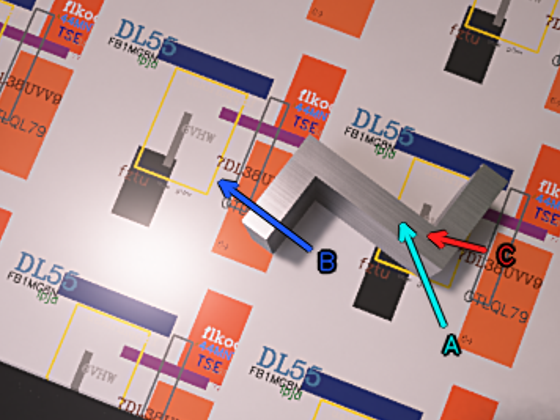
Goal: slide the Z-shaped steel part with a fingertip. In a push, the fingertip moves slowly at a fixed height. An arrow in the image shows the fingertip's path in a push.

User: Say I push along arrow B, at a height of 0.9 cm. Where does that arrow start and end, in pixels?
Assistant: From [309, 248] to [221, 182]

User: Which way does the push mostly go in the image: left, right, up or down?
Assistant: left

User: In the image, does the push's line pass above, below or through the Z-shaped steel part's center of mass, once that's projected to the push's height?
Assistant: Below it

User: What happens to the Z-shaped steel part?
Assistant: It slides, and turns clockwise by about 30° (seen from above).
